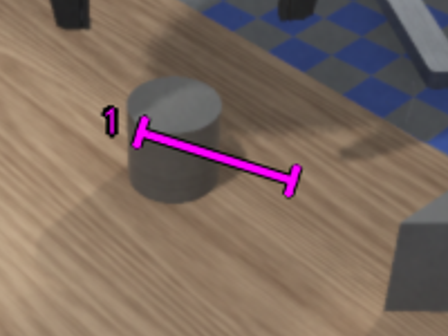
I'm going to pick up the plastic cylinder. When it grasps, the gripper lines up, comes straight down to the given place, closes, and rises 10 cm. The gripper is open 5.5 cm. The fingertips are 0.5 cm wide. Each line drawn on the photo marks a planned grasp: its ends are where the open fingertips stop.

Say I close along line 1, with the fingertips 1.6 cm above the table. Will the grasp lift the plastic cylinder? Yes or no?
No
